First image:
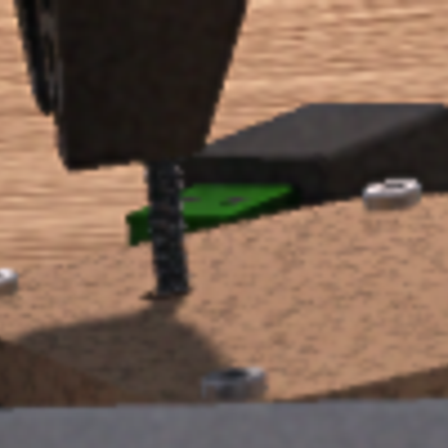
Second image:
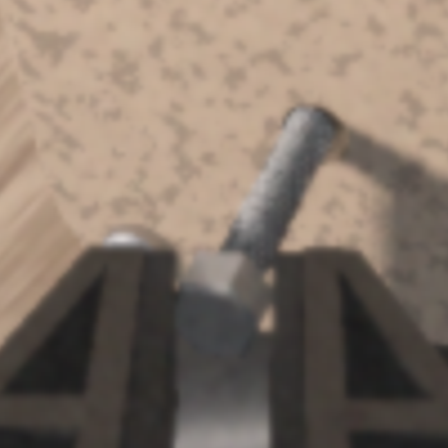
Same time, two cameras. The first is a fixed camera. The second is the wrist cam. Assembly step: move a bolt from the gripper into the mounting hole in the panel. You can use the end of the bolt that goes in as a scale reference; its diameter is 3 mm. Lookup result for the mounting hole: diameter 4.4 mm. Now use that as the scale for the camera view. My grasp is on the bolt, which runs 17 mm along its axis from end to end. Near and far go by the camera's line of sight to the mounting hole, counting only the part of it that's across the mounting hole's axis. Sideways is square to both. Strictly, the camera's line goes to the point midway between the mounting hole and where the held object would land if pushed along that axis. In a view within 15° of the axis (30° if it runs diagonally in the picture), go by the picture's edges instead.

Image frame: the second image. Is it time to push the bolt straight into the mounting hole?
Yes. It's lined up and straight, so push it straight in.
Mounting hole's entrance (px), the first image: [166, 293]
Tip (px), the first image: [172, 290]
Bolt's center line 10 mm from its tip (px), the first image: [161, 169]
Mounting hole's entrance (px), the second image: [315, 134]
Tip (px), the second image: [311, 128]
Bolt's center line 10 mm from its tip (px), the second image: [257, 233]
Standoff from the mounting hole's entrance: 0.2 mm
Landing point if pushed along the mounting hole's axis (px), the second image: [312, 126]
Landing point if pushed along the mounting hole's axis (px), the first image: [173, 292]
